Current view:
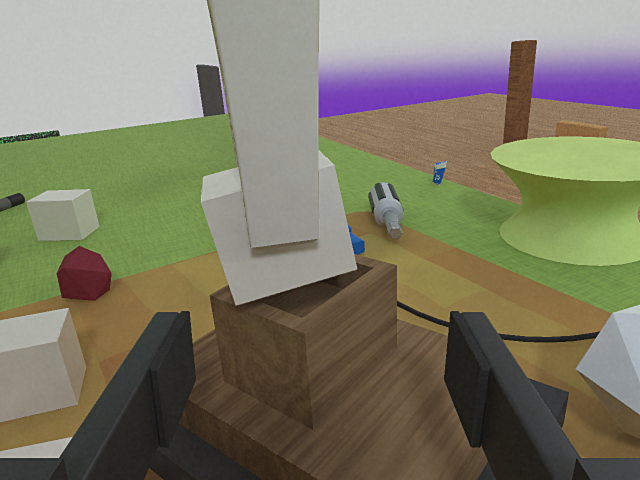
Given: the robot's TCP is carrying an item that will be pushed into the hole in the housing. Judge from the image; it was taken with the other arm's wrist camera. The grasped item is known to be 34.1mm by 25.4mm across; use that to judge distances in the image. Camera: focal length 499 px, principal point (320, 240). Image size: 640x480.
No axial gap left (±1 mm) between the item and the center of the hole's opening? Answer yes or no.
no

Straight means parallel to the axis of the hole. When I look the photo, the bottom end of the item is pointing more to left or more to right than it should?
right

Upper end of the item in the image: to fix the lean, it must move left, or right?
right

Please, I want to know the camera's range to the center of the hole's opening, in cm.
15.4 cm

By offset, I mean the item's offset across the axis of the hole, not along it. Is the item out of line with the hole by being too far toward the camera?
Yes

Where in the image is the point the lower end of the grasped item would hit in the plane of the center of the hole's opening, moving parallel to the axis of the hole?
(292, 289)

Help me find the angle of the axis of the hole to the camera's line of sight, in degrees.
62°

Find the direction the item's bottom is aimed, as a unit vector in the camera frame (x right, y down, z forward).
[0.22, 0.90, 0.39]

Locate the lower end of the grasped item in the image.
(290, 269)

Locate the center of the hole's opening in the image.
(306, 279)

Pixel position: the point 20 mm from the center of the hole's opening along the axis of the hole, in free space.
(301, 219)

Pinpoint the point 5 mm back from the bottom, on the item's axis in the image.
(286, 254)

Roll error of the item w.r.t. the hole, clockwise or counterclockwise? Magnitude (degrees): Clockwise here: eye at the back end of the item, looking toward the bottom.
clockwise, 40°

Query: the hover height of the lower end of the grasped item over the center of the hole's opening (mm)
7 mm
